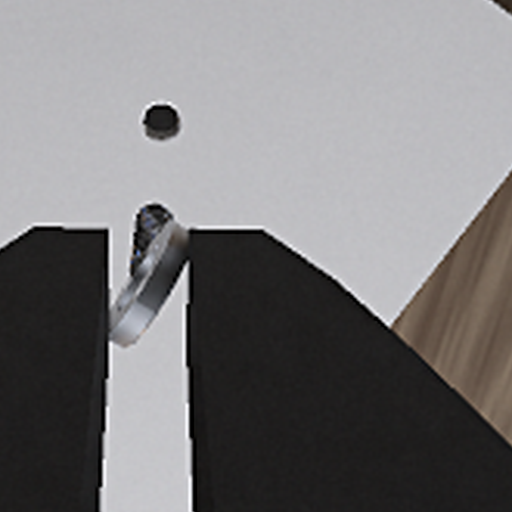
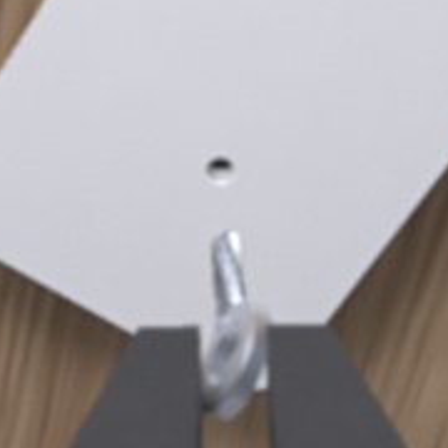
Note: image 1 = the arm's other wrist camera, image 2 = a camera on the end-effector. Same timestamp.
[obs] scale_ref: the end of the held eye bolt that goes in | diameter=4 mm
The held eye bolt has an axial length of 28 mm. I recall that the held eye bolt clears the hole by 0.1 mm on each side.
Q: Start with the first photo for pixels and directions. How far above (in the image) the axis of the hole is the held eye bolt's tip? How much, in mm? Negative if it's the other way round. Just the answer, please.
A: -4.3
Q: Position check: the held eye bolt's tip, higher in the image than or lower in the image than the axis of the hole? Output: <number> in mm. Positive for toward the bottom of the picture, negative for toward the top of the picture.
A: 4.3
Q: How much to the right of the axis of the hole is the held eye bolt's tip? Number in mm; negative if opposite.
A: -0.8
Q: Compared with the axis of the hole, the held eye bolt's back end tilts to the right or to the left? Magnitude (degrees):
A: Left, 2°
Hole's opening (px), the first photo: (161, 121)
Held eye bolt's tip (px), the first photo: (155, 220)
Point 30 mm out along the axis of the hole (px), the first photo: (162, 188)
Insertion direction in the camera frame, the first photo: [-0.04, -0.36, 0.93]
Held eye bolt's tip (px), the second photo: (226, 244)
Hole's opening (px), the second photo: (220, 170)
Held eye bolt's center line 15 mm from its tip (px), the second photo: (231, 317)
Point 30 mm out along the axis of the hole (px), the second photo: (221, 287)
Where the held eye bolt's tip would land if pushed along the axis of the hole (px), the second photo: (224, 146)
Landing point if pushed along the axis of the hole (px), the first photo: (154, 158)
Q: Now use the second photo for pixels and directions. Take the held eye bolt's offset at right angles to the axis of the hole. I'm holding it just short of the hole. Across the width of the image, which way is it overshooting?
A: To the right.
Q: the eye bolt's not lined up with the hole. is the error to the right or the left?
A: to the right
